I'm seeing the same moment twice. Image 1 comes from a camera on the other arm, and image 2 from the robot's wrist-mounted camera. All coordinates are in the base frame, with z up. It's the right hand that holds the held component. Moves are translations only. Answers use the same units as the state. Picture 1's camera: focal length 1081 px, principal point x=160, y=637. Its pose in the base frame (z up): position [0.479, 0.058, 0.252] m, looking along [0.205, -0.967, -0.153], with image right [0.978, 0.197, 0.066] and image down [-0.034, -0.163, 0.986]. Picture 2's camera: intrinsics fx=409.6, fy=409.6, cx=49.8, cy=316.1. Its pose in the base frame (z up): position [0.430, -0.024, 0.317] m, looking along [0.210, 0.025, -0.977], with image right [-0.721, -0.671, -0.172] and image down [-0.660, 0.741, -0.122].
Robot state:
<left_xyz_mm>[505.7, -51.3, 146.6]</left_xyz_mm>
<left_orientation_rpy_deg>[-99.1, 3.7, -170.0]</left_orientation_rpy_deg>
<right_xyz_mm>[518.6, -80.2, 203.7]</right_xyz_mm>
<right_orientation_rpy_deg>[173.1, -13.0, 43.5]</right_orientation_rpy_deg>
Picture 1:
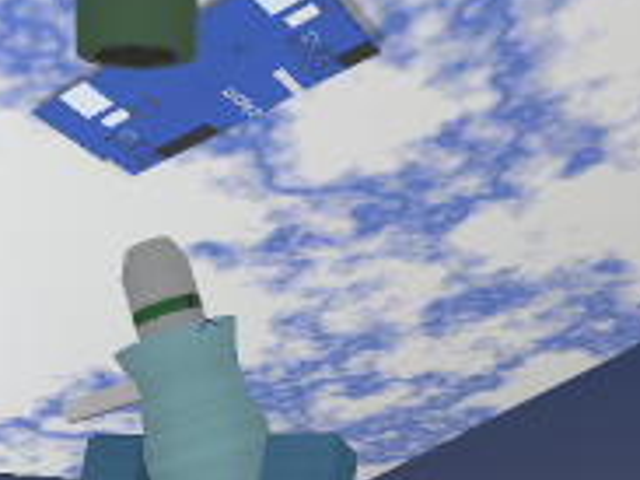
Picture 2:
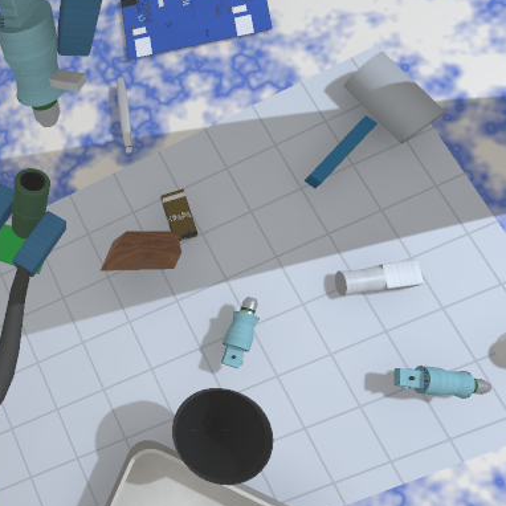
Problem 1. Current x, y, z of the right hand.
[518.6, -80.2, 203.7]

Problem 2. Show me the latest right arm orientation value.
[173.1, -13.0, 43.5]
